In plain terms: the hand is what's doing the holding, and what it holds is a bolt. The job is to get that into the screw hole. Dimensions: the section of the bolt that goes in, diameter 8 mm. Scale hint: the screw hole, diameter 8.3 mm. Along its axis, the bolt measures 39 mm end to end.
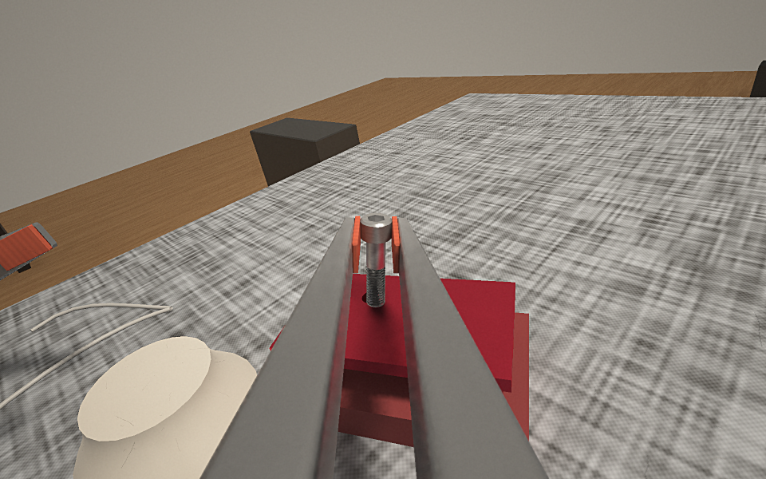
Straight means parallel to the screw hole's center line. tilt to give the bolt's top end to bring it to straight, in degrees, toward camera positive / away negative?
+3°
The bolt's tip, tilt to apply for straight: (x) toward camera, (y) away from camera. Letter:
y
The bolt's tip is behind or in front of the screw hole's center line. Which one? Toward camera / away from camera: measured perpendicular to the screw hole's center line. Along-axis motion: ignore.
In front
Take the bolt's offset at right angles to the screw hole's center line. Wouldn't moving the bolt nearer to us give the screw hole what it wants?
No
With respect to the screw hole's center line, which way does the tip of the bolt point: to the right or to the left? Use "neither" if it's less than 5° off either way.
Left
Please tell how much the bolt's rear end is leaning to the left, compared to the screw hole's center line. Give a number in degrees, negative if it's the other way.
-11
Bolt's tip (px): (375, 302)
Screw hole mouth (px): (371, 297)
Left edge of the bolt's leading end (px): (366, 303)
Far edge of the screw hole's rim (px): (369, 291)
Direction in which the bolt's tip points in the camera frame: [-0.01, 0.90, 0.45]
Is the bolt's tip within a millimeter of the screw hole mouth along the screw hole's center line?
Yes
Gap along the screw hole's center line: 0.9 mm
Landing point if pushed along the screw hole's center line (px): (376, 304)
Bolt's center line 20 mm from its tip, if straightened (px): (367, 264)
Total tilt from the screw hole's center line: 11°
